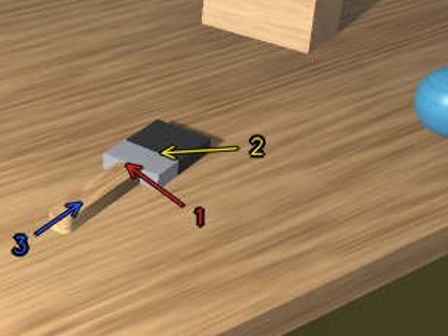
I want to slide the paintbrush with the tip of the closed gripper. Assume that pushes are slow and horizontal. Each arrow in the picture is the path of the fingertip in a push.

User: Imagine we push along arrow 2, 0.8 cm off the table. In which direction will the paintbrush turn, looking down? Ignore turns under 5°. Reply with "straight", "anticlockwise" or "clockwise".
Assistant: anticlockwise
